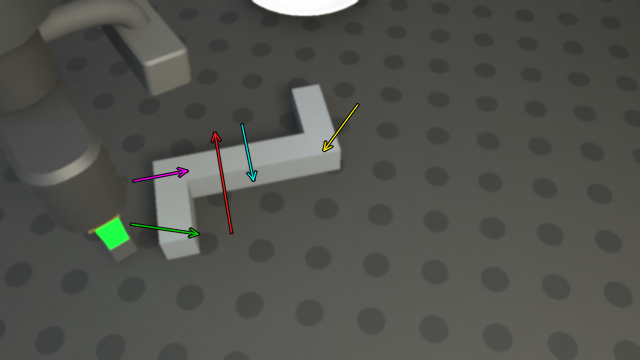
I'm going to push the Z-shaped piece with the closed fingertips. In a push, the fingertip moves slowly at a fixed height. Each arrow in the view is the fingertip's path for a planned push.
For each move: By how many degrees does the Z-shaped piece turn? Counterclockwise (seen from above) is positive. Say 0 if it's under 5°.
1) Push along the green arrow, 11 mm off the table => 16
